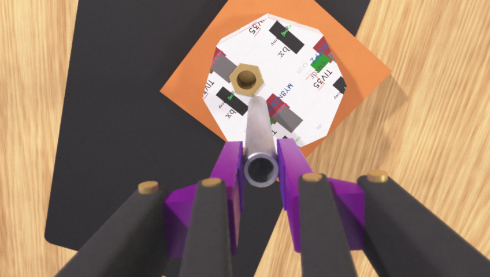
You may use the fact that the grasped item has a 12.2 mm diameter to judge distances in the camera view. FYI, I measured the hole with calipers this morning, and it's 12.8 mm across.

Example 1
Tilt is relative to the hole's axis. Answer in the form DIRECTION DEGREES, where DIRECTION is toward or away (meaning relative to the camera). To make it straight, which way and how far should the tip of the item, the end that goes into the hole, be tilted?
toward 9
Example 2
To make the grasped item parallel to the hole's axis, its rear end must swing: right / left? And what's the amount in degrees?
Left, 1°
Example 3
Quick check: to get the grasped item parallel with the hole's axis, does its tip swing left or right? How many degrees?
Right, 1°
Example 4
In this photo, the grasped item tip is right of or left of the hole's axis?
Right
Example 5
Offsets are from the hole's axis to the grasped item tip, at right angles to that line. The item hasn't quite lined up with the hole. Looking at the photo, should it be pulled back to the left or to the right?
It should be pulled back to the left.
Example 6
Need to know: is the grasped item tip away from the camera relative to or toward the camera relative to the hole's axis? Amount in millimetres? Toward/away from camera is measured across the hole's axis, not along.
Away, 14.5 mm
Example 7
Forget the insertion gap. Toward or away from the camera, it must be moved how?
Toward the camera
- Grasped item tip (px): x=257, y=105
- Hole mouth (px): x=246, y=80
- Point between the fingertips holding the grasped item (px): x=260, y=158
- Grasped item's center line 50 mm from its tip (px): x=258, y=120
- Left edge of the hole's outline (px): x=236, y=78
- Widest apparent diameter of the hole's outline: 20 px
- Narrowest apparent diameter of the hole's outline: 19 px
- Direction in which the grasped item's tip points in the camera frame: [0.02, -0.24, 0.97]
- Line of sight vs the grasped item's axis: 9°
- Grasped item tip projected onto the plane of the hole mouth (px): x=257, y=103
